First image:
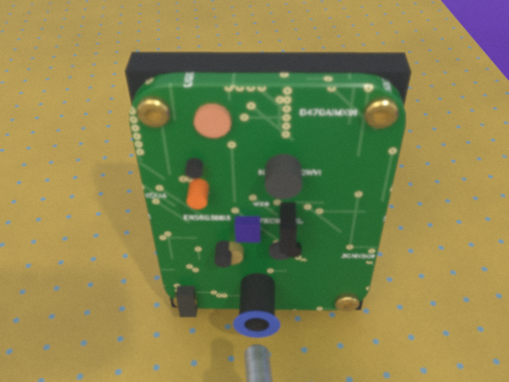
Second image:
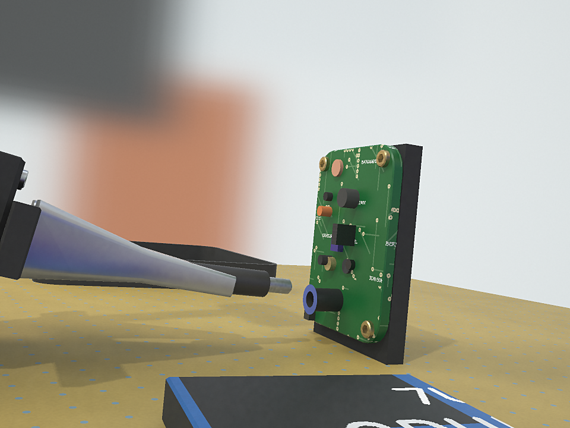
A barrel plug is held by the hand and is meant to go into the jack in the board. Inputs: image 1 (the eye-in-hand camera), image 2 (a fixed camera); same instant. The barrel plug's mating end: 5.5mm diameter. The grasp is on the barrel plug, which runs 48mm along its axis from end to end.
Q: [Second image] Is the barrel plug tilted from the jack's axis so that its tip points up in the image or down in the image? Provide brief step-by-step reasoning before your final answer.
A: Tip at [289, 286]
20 mm back along its center line: [241, 281]
If it were straight, that would be at [238, 284]
The difference has a component of 3.2 px up in the image
At about 2.87 px/mm, that's 3.2 / 2.87 = 1.1 mm
Its rear end leans asin(1.1 / 20) = 3° that way, so its tip points down in the image
Answer: down
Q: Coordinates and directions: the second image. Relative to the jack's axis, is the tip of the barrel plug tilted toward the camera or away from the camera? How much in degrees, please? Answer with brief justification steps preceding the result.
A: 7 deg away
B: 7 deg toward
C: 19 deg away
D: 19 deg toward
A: If it were straight, the barrel plug would be seen about 64° from end-on
It's seen about 57° from end-on
Its rear end leans 64 - 57 = 7° toward the camera, so its tip points away from the camera
Answer: A
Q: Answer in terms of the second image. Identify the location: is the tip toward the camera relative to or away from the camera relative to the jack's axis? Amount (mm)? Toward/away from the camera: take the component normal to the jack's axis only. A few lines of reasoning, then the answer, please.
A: The second image: tip at [289, 286], jack at [309, 299]
The first image: tip at [256, 349], jack at [256, 324]
Let g be the gap along the axis, d the offset away from the second image's camera, and s the offset downward in the second image
s ≈ -4.4 mm
In the second image it looks 7.7 mm out along the axis: 0.88 g + 0.47 d + 0.01 s = 7.7
In the first image it looks 0.0 mm across the axis (right is positive): -0.99 d + 0.16 s = 0.0
Solving: g = 9.2 mm, d = -0.7 mm
Answer: toward, 0.7 mm
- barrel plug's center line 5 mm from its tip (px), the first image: [258, 369]
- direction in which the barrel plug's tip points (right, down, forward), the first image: [-0.08, -0.63, 0.77]
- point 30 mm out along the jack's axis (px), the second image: [234, 297]
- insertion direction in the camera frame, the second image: [0.90, 0.09, 0.43]
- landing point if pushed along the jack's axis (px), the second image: [311, 287]
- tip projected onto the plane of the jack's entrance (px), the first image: [257, 313]
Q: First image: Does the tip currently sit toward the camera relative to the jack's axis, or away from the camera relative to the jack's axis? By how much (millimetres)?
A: toward, 4.5 mm
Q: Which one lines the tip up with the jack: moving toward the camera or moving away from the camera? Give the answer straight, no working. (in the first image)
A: away
